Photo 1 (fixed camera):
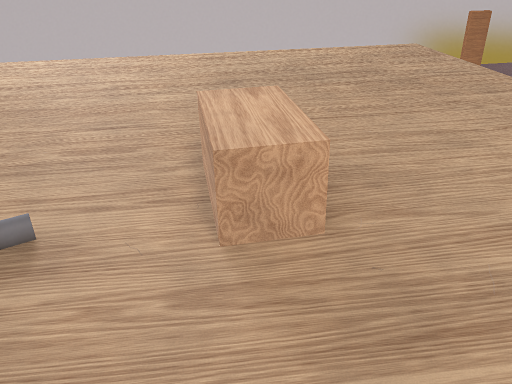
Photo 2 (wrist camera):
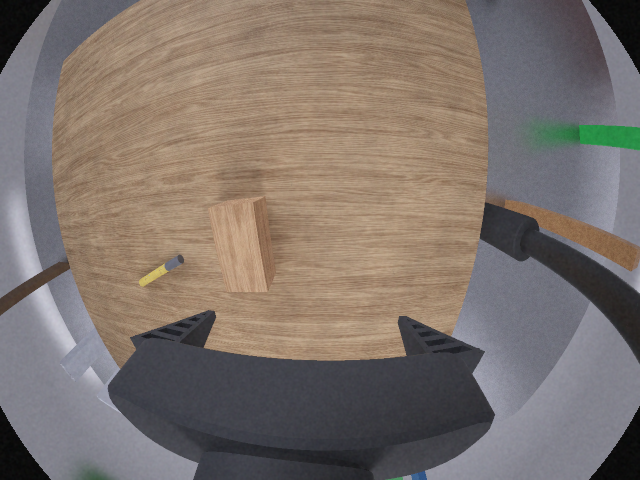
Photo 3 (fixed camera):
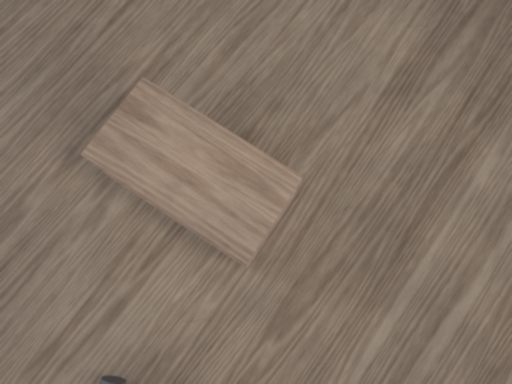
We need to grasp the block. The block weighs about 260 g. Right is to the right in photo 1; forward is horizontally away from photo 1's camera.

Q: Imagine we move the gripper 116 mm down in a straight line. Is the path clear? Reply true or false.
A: true
